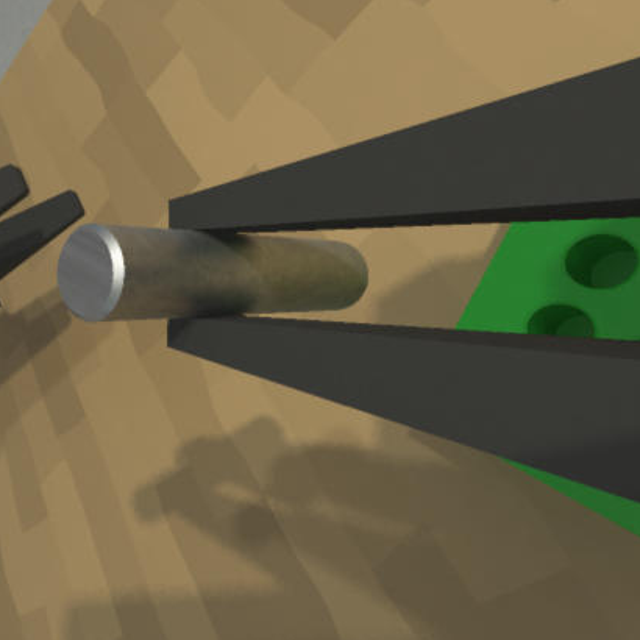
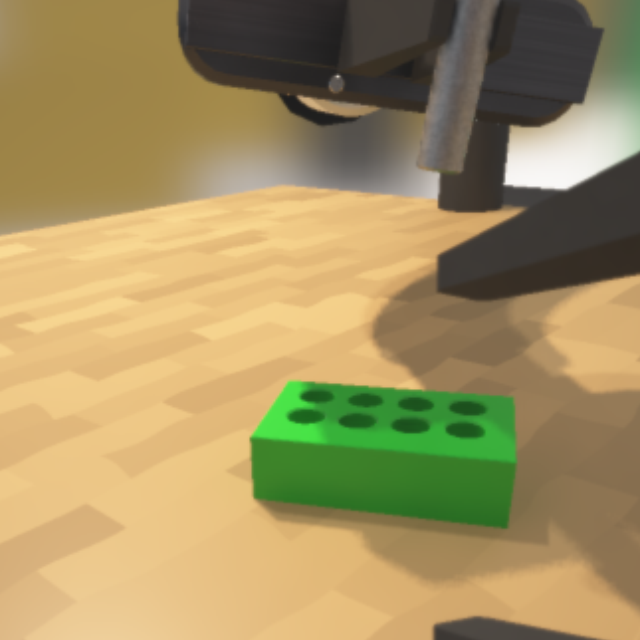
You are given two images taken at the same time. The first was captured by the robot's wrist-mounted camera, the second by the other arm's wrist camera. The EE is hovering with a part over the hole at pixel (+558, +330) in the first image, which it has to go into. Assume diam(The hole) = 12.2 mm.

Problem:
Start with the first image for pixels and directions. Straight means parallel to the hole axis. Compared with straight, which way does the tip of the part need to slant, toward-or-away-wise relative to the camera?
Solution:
Toward the camera
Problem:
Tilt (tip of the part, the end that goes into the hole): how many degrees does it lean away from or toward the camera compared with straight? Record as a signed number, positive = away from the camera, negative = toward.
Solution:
2.9°
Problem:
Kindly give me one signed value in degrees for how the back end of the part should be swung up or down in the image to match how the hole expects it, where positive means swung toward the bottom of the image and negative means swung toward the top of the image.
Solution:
-8.5°
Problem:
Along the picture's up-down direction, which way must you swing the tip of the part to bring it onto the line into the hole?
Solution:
Downward
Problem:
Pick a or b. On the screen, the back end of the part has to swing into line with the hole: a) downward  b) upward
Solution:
b
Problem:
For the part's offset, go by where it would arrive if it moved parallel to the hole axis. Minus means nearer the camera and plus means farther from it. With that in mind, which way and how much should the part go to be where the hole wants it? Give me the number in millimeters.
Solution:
-9.8 mm
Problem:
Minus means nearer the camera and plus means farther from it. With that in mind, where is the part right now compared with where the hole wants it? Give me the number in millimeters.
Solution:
+9.8 mm
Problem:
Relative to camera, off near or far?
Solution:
Far
